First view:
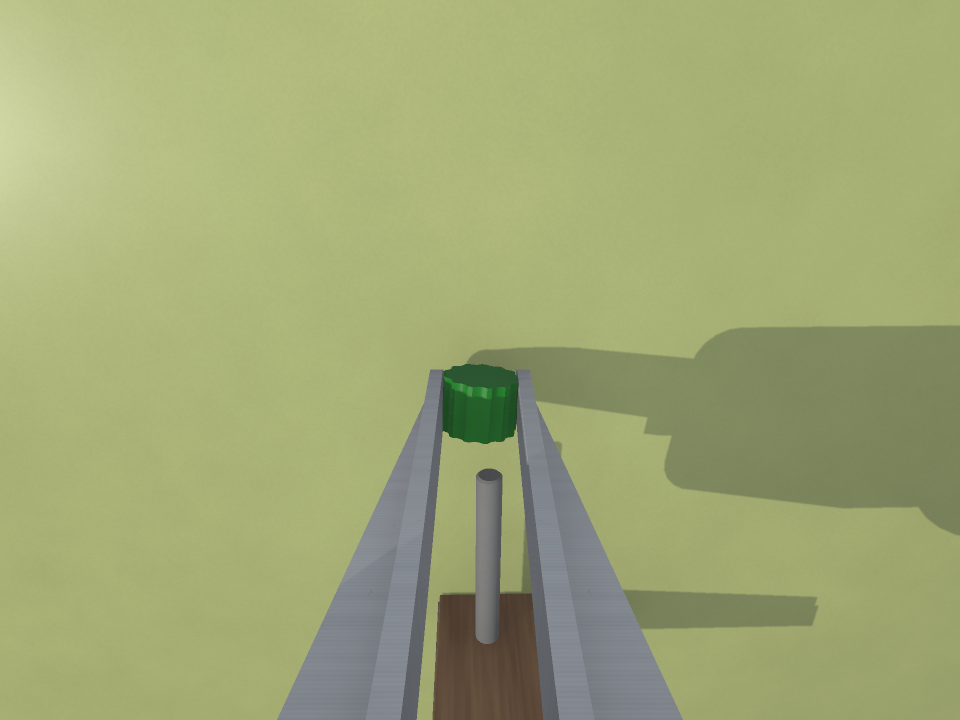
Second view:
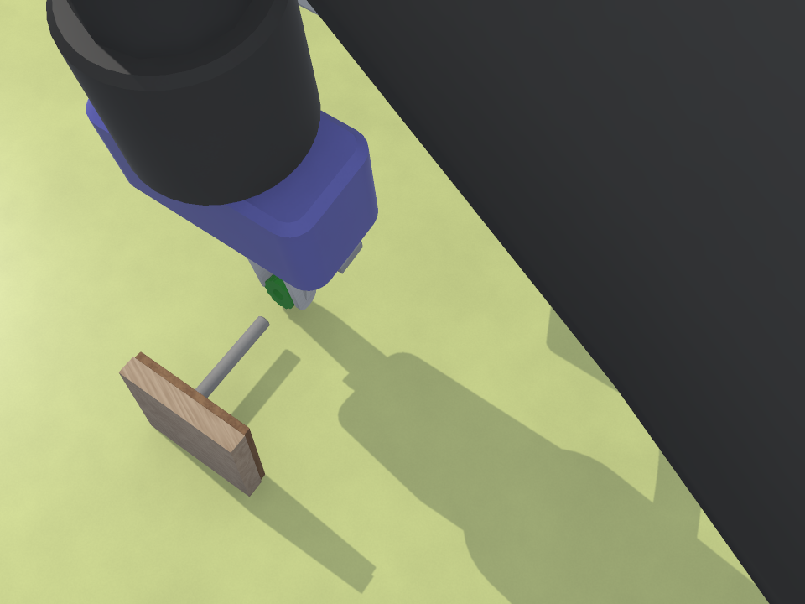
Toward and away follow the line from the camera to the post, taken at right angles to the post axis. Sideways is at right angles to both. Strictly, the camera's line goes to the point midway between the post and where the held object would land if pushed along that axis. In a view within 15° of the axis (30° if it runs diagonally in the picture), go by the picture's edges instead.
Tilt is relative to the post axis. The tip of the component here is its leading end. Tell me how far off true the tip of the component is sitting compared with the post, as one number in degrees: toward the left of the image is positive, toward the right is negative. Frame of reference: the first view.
3.7°
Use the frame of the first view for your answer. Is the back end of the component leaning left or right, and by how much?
Right, 3.7°
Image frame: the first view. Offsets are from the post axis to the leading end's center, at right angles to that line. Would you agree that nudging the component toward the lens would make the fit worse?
Yes
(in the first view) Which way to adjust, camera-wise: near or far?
Far.
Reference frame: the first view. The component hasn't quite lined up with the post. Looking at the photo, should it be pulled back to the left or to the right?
It should be pulled back to the right.
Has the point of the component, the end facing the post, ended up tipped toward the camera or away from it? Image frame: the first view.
Toward the camera
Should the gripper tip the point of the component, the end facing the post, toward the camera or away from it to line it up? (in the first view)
Away from it
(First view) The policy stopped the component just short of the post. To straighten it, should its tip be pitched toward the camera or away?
Its tip should be pitched away from the camera.
